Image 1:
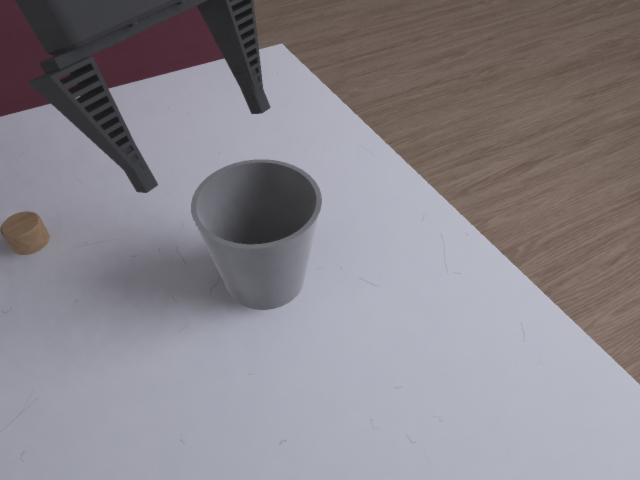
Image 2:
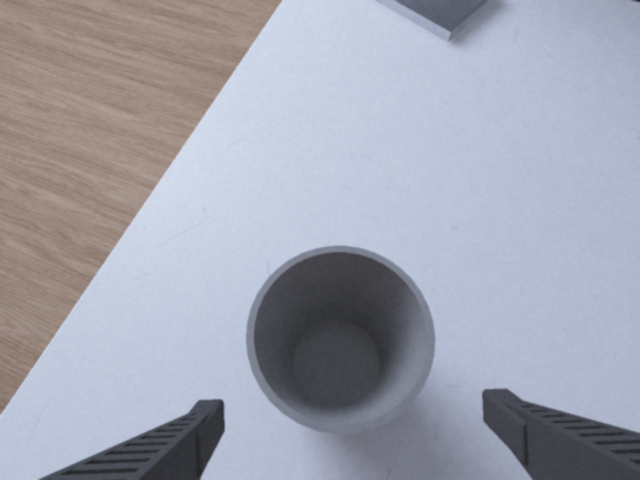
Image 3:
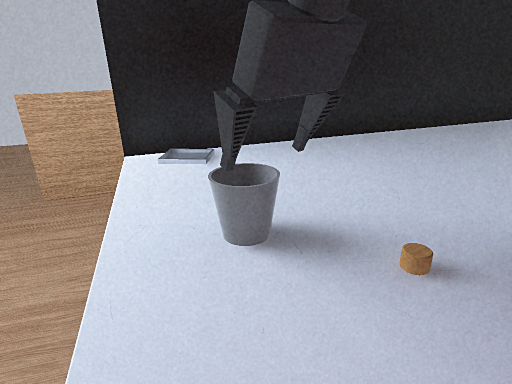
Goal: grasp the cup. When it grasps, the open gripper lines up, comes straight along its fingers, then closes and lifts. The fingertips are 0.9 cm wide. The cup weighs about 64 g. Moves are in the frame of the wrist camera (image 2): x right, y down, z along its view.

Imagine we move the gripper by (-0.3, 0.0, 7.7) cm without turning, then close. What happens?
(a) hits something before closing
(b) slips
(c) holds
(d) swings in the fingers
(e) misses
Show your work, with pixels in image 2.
Open fingertips: (252, 356) and (421, 350)
Their height above the table: 3.8 cm
Way in: clear.
The fingers overlap it by 4.8 cm from their tips.
Width at the pads: 7.7 cm
Once gripped, the pads press on it about 20° from head-on.
Weight: about 64 g
Center of mass: (337, 350)
The pads can hold that.
Answer: c
